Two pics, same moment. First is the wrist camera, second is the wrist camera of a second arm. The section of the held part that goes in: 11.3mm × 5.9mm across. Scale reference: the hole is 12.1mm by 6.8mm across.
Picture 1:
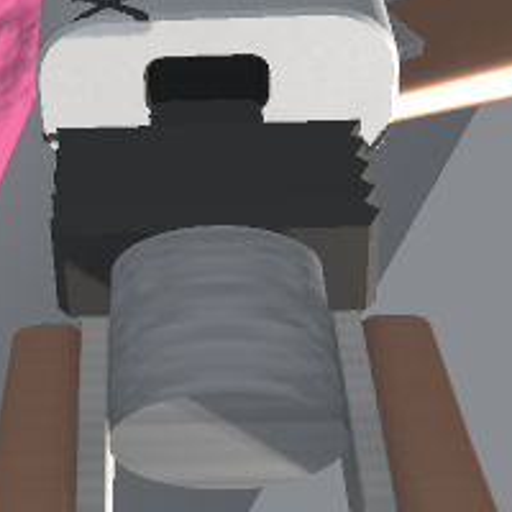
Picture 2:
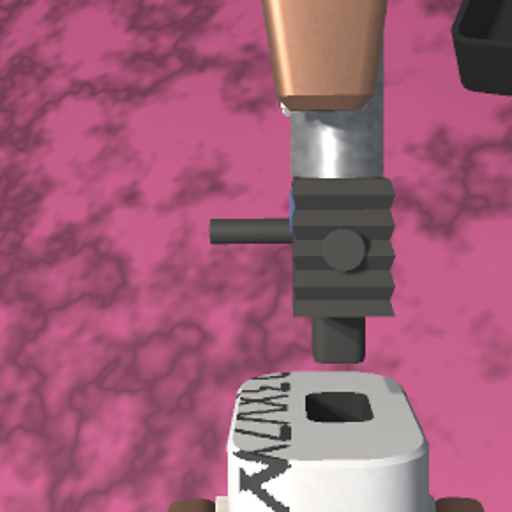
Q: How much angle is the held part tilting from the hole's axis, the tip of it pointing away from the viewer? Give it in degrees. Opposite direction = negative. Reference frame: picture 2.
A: 0

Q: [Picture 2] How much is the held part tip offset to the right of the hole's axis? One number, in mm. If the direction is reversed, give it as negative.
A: 0.0

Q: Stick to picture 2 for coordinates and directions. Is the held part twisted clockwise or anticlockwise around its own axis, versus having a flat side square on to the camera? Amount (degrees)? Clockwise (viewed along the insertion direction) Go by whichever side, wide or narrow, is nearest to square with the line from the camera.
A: 3° anticlockwise
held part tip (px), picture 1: [205, 123]
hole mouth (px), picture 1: [206, 85]
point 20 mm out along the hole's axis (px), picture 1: [217, 217]
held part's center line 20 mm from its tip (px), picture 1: [215, 265]
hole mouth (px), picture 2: [338, 406]
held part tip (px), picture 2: [337, 353]
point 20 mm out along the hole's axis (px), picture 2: [336, 236]
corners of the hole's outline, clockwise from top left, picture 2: [308, 393], [363, 392], [371, 421], [310, 421]
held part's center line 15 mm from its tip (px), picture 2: [337, 225]
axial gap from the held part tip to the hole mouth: 6.2 mm
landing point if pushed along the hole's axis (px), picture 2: [337, 405]
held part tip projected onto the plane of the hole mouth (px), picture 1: [203, 85]
